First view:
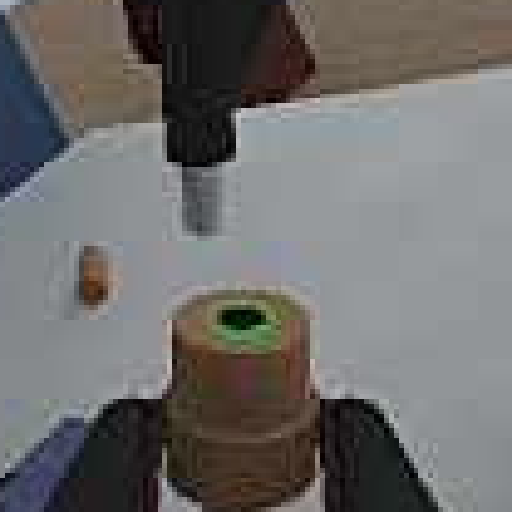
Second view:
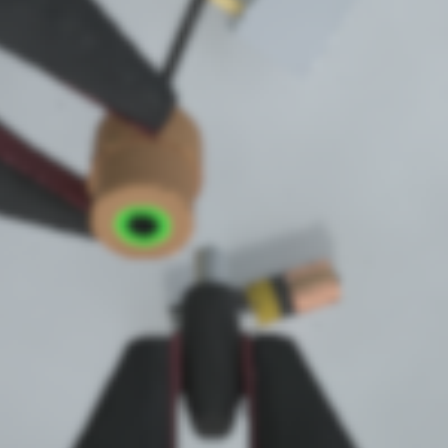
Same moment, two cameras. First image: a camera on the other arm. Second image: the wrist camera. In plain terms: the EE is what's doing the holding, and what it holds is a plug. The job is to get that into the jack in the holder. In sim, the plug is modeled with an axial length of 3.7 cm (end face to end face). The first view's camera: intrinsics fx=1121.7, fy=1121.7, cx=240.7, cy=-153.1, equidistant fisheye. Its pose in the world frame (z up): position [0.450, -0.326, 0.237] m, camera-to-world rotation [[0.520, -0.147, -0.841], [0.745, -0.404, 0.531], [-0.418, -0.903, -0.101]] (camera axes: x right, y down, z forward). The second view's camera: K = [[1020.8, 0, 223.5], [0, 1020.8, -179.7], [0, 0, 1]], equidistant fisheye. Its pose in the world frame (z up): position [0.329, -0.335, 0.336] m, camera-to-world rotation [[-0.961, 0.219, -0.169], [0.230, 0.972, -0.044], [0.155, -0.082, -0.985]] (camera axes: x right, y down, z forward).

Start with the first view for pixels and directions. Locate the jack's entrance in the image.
[241, 318]
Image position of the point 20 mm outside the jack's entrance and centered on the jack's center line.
[241, 172]
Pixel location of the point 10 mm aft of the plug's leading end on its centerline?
[201, 162]
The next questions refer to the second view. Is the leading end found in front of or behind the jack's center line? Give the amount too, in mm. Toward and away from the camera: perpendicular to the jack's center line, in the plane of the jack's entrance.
1.0 mm in front
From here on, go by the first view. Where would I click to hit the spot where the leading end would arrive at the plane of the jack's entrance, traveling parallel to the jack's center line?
[205, 284]
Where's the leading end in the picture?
[204, 232]
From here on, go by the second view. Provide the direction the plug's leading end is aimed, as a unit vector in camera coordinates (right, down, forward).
[-0.03, -0.29, 0.96]
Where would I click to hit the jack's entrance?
[142, 225]
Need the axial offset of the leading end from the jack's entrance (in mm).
7.8
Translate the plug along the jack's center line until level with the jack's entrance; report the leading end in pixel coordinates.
[208, 223]
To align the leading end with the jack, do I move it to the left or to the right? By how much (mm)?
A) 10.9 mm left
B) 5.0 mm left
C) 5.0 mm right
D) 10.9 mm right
A
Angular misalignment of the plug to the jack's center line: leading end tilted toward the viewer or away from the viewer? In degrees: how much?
2.2° away
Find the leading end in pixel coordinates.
[208, 254]
